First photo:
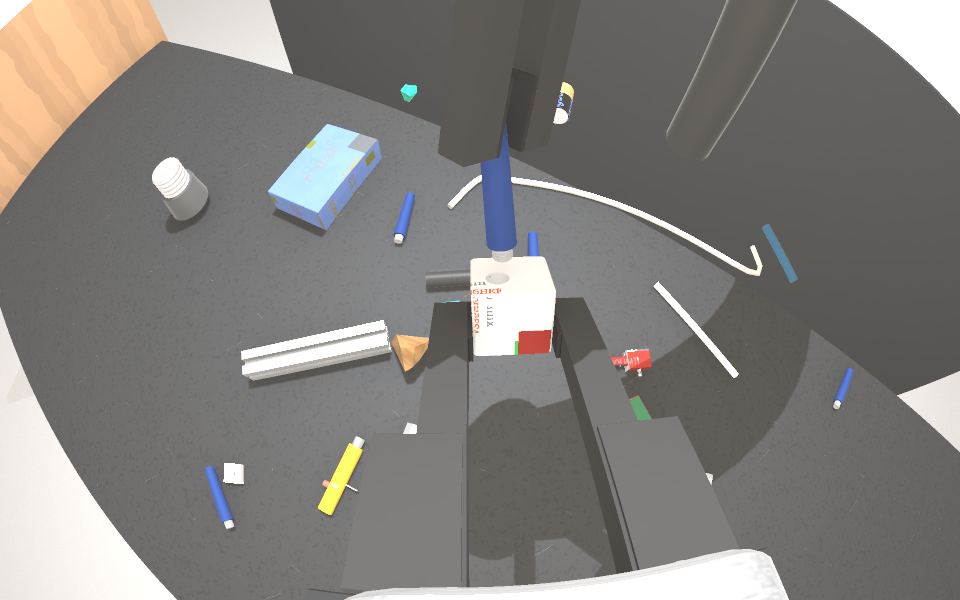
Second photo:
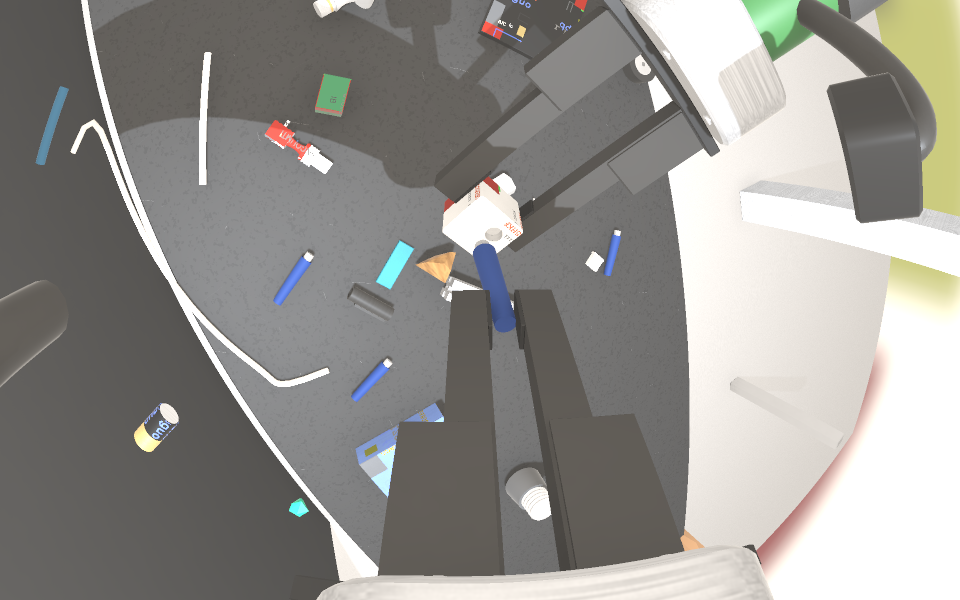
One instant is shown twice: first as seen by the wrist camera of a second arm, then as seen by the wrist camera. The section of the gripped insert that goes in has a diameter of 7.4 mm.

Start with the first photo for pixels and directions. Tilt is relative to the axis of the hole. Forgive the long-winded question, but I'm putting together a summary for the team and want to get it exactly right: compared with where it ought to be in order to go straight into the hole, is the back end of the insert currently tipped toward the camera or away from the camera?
Toward
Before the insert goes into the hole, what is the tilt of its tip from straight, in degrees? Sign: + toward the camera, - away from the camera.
-8°
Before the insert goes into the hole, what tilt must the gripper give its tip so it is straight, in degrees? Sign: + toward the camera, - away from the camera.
+8°
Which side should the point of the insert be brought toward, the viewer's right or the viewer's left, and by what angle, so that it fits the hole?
The viewer's left, 4°
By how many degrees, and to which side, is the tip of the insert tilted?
4° to the right
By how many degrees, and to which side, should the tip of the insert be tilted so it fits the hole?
4° to the left
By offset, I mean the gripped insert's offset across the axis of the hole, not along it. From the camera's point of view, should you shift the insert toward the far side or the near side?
The near side
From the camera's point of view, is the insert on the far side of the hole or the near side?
The far side
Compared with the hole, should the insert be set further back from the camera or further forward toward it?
Further forward
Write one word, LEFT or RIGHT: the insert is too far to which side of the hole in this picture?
RIGHT
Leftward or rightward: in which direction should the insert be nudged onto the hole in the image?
Leftward
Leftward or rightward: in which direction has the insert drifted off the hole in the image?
Rightward
